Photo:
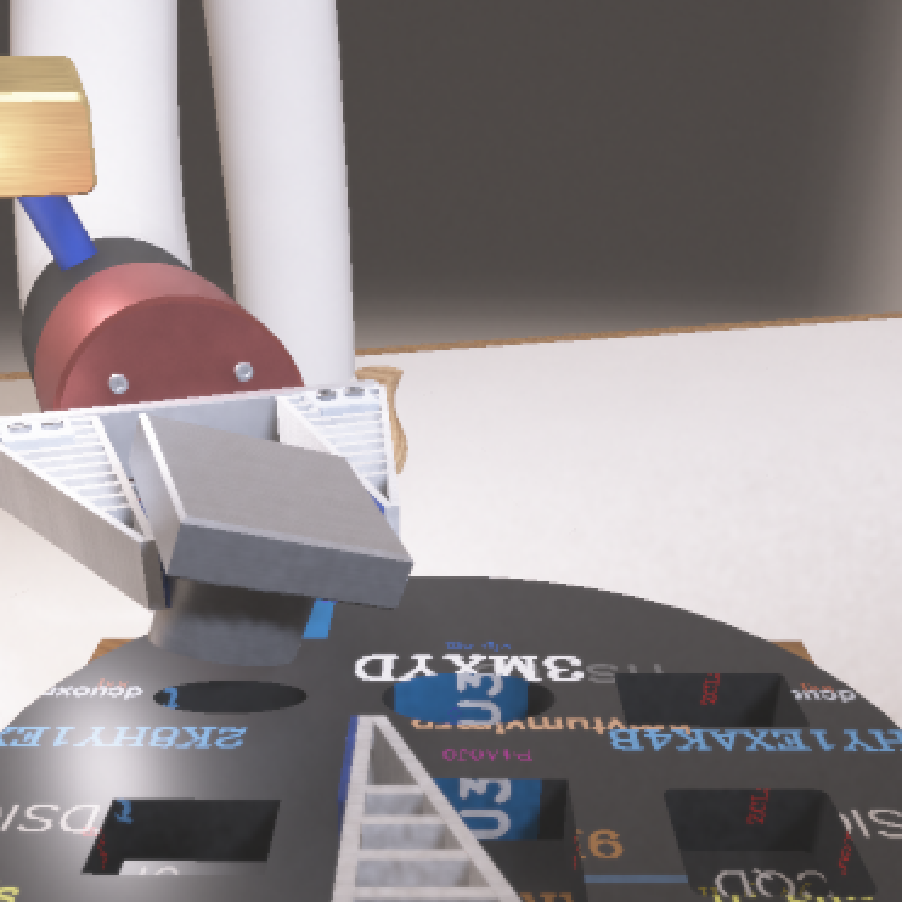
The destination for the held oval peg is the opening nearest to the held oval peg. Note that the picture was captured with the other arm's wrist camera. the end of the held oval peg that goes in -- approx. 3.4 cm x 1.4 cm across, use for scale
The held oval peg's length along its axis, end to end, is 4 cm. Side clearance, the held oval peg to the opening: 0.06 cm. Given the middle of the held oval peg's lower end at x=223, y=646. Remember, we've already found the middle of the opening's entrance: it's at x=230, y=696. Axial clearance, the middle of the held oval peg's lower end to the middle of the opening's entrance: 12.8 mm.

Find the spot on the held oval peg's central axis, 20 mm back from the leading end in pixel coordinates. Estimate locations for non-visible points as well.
x=248, y=569
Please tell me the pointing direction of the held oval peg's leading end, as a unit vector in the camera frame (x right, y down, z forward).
[-0.35, 0.79, 0.50]
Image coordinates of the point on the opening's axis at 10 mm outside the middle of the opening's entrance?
x=226, y=657
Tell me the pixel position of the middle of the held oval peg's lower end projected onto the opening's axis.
x=224, y=646
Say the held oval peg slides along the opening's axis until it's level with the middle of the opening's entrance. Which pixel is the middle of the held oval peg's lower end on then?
x=229, y=697
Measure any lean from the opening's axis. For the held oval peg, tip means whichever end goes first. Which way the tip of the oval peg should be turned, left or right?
It should be turned to the right.
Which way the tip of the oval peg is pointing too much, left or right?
It points too much to the left.
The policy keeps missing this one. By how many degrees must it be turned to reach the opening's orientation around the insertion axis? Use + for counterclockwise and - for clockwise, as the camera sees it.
-22°
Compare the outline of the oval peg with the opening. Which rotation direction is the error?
Counterclockwise
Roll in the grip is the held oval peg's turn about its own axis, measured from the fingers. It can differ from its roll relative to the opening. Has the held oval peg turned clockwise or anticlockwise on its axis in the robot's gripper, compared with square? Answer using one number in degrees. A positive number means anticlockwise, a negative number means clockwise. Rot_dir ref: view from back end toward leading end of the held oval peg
-1
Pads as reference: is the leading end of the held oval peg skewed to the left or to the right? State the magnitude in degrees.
19° left
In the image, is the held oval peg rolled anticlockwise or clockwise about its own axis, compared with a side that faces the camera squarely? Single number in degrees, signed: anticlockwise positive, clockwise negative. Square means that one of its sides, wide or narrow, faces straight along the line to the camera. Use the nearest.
21
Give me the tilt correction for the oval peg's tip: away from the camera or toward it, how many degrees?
Toward the camera, 5°
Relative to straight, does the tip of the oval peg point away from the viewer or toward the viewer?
away
